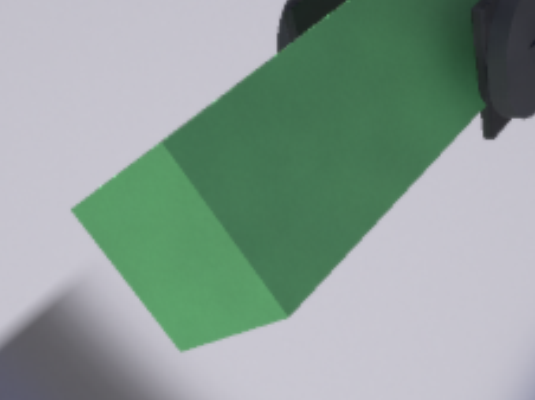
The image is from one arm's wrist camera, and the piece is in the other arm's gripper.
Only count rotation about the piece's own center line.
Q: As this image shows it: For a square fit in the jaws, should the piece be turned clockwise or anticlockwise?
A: clockwise
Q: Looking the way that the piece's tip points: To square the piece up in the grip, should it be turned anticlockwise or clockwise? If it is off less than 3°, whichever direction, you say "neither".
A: anticlockwise
